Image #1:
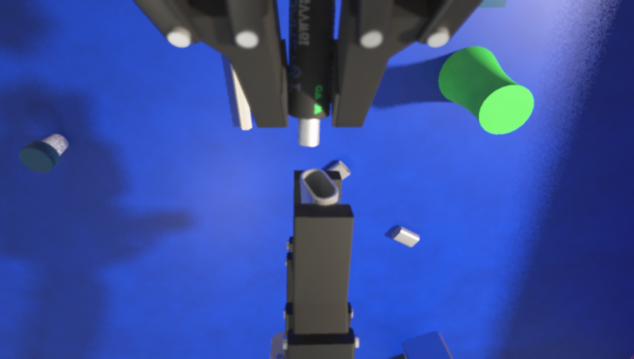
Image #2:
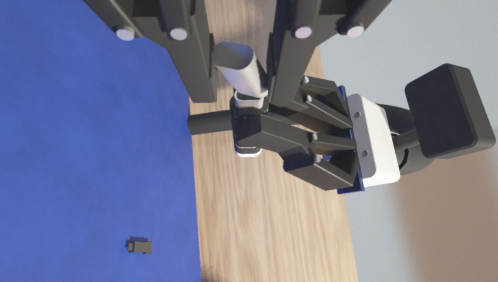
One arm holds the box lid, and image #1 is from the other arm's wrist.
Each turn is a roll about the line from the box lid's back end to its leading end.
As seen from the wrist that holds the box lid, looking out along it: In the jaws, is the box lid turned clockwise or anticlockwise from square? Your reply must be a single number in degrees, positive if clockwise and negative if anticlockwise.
24
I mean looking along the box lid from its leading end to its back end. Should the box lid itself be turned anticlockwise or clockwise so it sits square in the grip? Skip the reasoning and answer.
clockwise
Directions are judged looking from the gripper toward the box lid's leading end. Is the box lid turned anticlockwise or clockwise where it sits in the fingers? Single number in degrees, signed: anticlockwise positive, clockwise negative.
-24
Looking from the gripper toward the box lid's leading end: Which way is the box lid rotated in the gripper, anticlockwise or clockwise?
clockwise
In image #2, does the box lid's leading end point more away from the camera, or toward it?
away
